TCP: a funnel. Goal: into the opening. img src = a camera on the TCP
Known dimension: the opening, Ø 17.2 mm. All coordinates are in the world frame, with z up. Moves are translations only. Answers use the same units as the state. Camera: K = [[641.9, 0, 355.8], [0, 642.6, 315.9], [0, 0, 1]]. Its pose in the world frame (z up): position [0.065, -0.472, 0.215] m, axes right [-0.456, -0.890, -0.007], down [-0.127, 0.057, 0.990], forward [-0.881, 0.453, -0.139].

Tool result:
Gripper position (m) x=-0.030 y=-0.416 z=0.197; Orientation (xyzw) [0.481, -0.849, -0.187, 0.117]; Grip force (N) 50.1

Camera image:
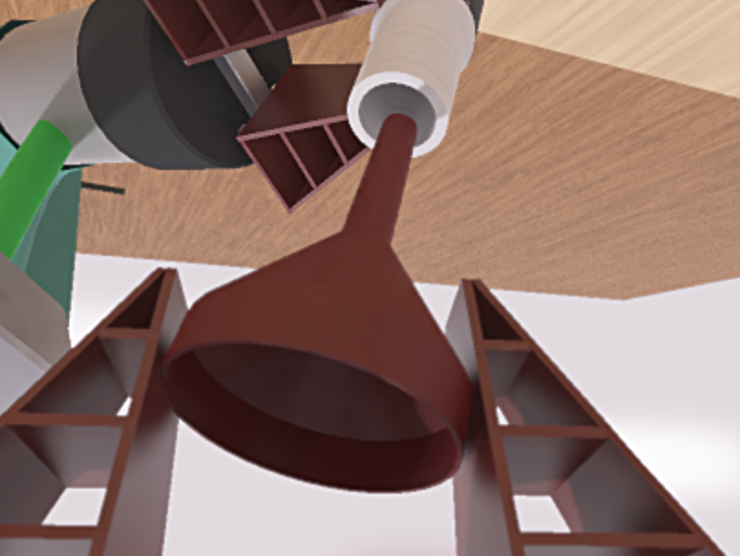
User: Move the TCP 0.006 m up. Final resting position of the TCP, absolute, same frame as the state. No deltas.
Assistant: x=-0.030 y=-0.416 z=0.203
